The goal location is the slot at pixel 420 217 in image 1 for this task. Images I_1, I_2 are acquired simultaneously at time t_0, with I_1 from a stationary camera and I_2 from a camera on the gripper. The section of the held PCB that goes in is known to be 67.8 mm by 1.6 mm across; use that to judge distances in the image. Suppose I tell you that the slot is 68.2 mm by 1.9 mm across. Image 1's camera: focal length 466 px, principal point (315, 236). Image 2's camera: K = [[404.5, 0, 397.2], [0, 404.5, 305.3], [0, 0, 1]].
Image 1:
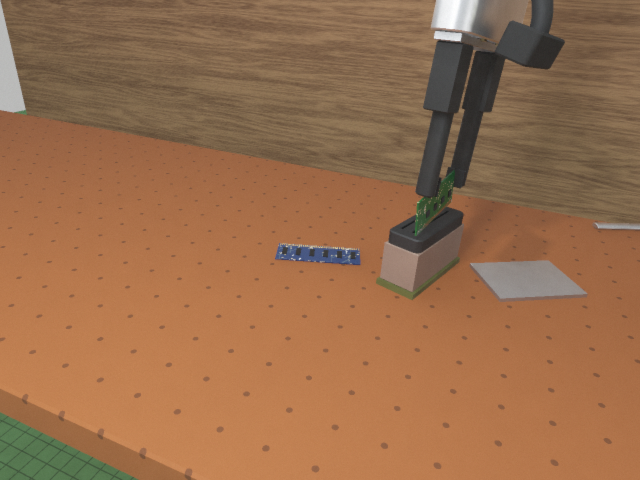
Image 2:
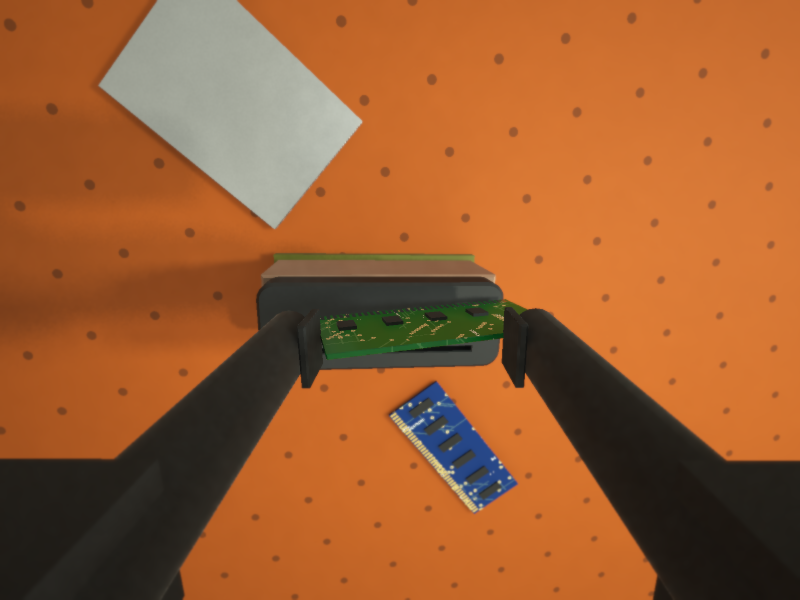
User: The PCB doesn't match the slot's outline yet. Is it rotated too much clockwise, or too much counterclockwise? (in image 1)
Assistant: It's rotated too much counterclockwise.

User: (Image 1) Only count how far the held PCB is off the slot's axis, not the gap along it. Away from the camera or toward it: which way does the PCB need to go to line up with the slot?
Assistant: away

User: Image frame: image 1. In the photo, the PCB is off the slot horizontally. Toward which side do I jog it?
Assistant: The left side

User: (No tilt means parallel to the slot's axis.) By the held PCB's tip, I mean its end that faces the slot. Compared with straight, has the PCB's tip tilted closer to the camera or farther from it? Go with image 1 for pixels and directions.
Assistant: Farther from the camera.

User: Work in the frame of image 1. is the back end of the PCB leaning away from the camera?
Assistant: no

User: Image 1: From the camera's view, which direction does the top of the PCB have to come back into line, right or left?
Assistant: Right

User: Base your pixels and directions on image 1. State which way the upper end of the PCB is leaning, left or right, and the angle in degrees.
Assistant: Left, 4 degrees

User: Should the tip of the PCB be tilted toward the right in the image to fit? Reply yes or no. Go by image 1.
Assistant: no
